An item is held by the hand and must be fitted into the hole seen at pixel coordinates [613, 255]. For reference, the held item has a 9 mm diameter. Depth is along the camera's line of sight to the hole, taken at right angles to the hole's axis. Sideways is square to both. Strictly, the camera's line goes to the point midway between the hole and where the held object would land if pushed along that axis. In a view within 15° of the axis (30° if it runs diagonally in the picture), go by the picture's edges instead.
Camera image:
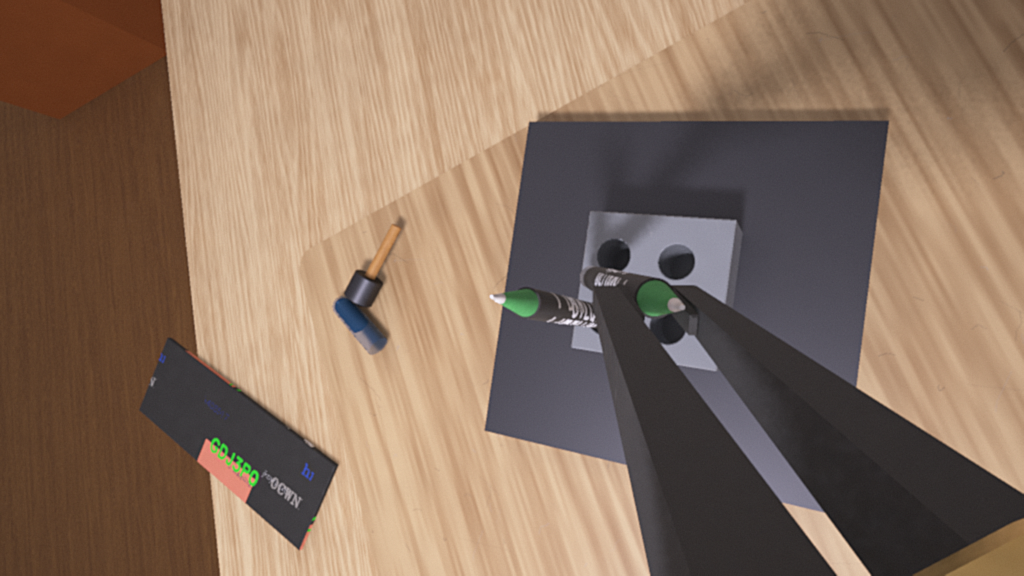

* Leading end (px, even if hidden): (591, 277)
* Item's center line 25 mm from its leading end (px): (601, 280)
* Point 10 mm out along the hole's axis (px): (606, 252)
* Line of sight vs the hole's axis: 18 degrees
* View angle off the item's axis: 8 degrees
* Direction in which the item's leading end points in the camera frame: [0.00, -0.06, 1.00]
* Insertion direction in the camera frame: [0.42, 0.09, 0.90]
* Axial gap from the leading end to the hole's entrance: 10.8 mm
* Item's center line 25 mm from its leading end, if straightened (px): (569, 269)
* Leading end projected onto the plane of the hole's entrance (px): (599, 280)
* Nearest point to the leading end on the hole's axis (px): (605, 251)
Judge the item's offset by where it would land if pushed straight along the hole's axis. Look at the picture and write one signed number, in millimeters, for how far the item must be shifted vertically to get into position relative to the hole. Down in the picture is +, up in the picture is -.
-11.1 mm
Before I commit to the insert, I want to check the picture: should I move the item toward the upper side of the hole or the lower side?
Move it toward the upper side in the picture.
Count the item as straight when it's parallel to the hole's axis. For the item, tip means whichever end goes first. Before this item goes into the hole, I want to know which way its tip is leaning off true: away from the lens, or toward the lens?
Away from the lens
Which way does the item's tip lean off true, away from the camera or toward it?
Away
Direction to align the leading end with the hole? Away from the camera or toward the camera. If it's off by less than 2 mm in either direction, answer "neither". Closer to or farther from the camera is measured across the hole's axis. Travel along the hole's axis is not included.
neither
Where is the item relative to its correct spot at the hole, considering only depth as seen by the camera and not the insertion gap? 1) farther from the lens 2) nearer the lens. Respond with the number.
1
